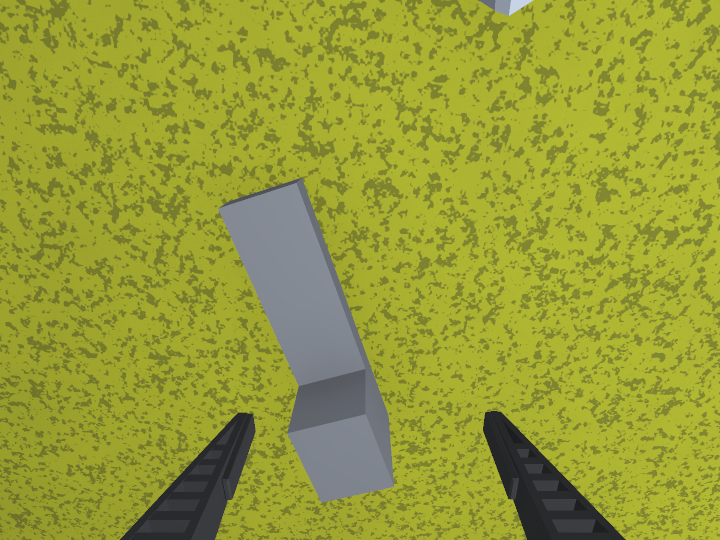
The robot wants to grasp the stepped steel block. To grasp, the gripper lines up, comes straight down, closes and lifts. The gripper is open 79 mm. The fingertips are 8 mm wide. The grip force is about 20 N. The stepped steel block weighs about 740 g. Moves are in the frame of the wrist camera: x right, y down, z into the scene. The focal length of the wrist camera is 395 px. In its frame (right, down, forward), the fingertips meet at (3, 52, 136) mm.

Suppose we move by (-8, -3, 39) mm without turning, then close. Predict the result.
It slips out as the fingers close.

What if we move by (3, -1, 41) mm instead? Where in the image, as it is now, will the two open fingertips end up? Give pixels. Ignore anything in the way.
(285, 384) and (460, 383)

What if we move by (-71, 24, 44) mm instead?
(126, 438) and (298, 437)

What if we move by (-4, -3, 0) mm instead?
(243, 413) and (472, 411)

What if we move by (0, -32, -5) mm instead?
(250, 332) and (488, 330)

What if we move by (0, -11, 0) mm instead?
(254, 389) and (483, 387)

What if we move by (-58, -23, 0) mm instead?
(88, 354) and (315, 352)

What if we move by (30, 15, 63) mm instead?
(346, 404) and (503, 403)

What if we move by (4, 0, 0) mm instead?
(265, 421) and (494, 420)
